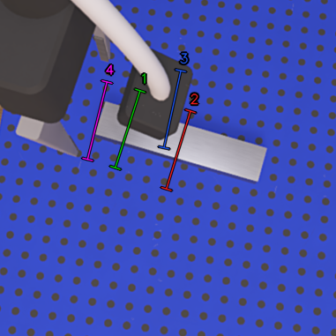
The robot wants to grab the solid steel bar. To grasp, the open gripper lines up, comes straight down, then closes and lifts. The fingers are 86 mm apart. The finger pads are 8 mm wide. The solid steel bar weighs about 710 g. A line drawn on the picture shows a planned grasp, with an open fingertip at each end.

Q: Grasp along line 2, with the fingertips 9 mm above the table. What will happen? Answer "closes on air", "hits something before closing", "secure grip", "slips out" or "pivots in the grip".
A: secure grip
